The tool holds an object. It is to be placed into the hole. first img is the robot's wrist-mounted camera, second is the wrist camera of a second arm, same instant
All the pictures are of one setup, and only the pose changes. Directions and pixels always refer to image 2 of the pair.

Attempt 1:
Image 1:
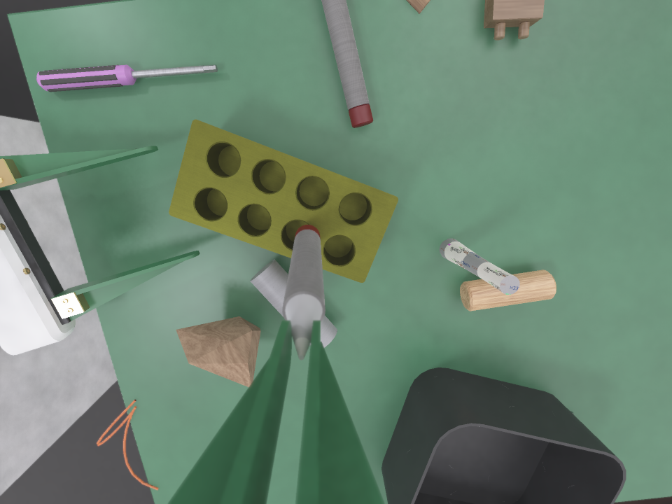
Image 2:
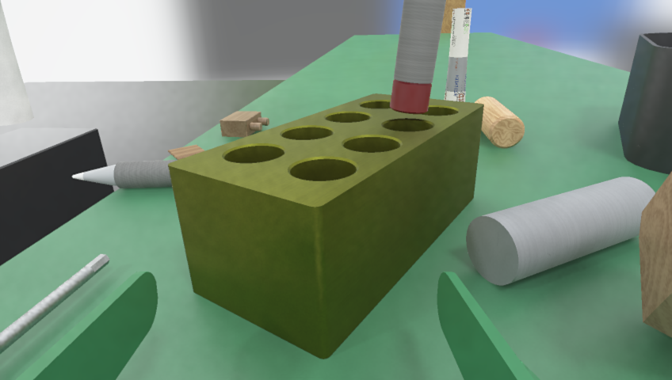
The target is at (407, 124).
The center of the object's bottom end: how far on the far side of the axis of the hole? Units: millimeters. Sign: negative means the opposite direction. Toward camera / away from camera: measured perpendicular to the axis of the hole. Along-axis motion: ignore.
8
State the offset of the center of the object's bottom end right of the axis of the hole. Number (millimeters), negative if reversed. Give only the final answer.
0
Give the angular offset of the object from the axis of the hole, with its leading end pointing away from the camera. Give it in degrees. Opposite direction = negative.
-1.6
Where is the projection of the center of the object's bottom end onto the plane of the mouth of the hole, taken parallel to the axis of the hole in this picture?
(407, 120)

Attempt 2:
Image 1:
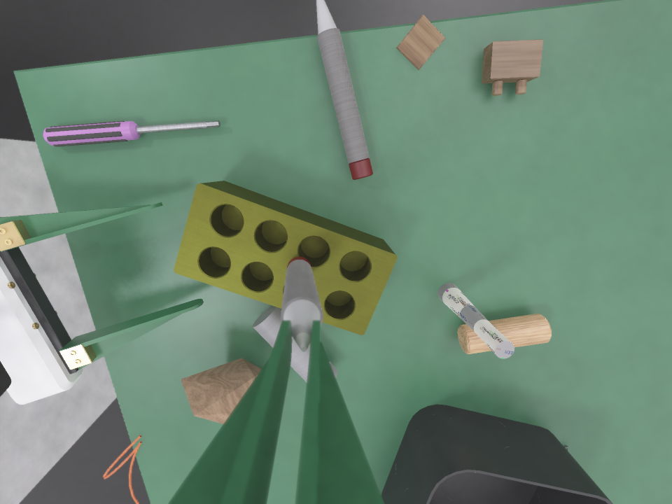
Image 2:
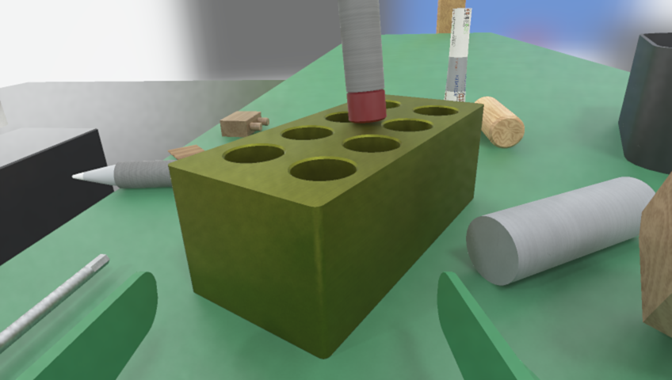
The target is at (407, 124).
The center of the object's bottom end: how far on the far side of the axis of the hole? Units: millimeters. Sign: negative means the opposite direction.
3
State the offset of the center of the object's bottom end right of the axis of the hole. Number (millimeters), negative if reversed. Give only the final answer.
-18
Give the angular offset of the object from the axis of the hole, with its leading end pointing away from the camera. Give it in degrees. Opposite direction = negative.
-6.0
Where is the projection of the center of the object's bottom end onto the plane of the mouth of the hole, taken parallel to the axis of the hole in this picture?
(367, 122)
